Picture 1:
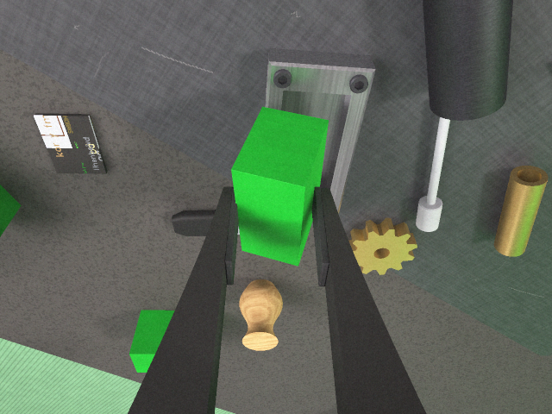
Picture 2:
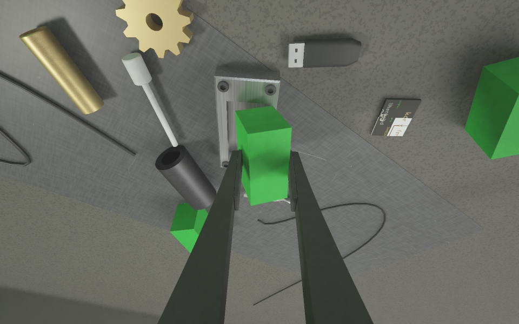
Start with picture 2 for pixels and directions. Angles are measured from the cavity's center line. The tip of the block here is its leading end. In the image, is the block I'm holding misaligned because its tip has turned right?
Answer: No
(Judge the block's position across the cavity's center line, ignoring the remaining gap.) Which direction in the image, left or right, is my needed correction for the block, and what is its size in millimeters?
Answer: Left, 6.9 mm
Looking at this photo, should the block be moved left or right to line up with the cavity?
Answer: It should be moved left.
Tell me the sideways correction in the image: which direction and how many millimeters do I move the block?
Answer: Left, 6.9 mm
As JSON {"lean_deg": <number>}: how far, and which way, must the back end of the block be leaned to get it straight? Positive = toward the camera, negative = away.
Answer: {"lean_deg": -13}
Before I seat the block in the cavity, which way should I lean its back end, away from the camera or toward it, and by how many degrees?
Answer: Away from the camera, by 13 degrees.
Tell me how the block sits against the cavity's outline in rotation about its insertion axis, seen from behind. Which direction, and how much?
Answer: Counterclockwise, 3 degrees
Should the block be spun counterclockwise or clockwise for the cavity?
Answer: Clockwise
